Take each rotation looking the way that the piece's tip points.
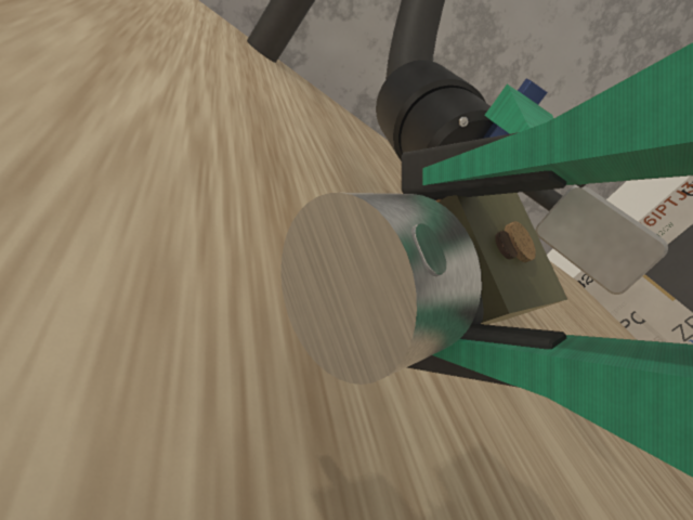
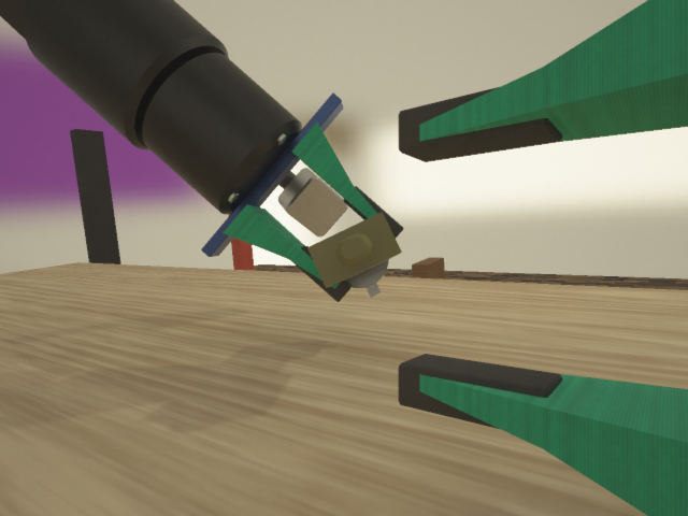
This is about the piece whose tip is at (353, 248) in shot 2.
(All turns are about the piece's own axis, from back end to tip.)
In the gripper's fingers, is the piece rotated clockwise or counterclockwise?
Counterclockwise
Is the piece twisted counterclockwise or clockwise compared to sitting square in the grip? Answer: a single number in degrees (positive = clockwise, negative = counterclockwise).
-23
